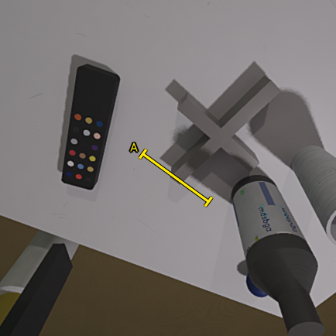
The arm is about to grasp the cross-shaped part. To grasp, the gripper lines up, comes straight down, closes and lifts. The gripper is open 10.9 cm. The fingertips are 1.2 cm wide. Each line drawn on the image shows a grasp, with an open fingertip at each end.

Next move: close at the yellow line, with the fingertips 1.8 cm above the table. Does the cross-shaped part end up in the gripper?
Yes.
